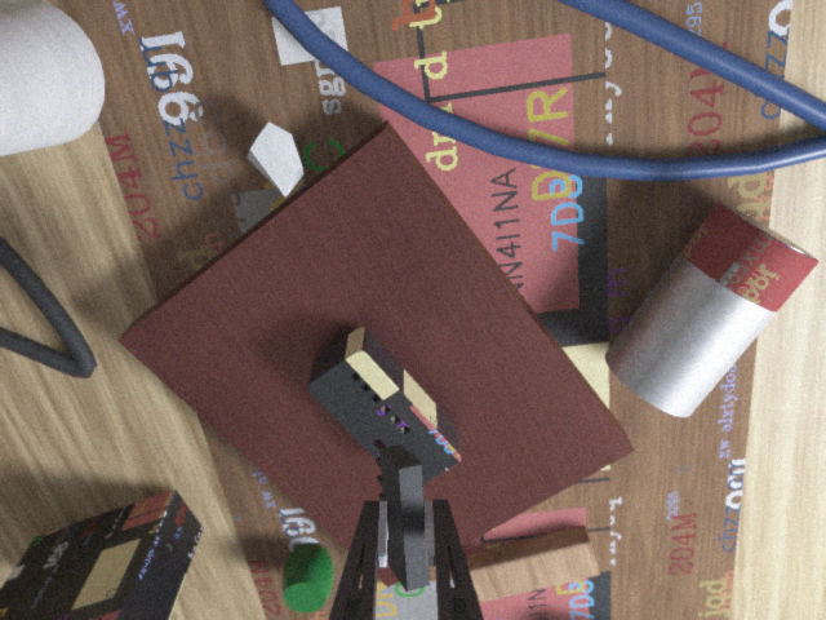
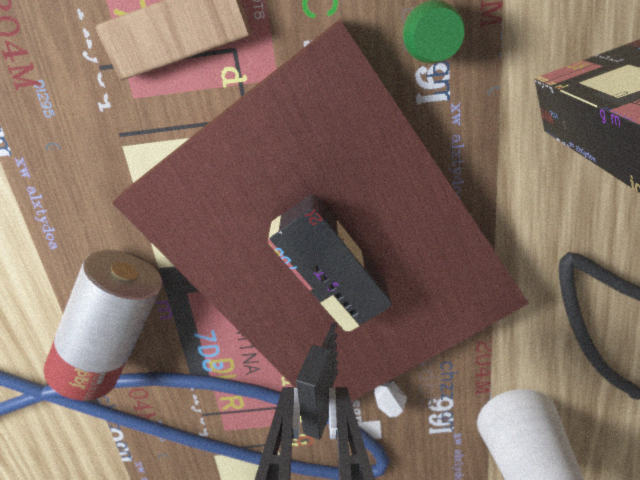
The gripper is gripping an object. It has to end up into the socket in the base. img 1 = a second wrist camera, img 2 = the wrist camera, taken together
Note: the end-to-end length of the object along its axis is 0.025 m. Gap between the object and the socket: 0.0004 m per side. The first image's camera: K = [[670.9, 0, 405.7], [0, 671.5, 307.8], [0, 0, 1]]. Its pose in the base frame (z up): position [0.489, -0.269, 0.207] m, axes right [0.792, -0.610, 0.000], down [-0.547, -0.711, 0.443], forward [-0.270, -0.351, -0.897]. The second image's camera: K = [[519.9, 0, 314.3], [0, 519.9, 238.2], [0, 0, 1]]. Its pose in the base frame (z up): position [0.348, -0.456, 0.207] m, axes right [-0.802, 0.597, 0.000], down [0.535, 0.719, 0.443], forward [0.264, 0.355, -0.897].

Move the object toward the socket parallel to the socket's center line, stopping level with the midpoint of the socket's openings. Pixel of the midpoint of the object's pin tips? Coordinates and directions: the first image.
(384, 407)

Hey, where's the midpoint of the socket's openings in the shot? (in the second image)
(335, 291)

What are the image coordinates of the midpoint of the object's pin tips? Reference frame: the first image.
(380, 486)

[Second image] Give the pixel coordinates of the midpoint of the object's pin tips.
(335, 348)

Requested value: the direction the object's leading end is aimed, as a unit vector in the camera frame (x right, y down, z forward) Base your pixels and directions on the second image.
[0.36, -0.64, 0.68]

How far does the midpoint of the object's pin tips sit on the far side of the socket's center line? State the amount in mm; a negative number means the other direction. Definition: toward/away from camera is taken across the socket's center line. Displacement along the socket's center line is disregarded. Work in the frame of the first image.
1.0

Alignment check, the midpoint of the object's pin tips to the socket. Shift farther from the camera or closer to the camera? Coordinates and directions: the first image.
Closer

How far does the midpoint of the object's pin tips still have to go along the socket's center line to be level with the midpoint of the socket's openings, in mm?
37.3 mm

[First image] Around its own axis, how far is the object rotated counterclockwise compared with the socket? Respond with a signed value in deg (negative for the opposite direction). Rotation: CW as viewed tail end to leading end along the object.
-36.7

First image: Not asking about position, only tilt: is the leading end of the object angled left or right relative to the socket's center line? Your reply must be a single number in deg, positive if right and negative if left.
-19.5

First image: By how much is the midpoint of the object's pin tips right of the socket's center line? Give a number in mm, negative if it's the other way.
1.4

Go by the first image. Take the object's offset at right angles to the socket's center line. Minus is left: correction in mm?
-1.4 mm

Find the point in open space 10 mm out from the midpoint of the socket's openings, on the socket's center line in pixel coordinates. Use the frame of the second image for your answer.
(336, 305)

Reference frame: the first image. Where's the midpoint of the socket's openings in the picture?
(380, 404)

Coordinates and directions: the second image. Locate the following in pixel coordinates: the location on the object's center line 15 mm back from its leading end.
(320, 384)

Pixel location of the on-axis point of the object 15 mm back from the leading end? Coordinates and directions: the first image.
(399, 510)

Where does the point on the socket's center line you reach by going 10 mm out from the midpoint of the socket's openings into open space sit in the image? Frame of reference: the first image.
(379, 422)

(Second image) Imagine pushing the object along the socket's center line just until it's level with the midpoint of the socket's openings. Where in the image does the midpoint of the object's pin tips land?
(332, 289)

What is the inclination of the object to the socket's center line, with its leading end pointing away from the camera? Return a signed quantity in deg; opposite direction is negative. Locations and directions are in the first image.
18.3

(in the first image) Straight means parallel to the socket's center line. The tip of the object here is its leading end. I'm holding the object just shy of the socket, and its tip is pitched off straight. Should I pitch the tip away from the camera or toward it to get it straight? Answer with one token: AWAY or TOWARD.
TOWARD

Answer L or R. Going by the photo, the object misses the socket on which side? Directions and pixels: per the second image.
L

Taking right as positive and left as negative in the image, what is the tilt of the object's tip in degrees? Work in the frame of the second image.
22.0°
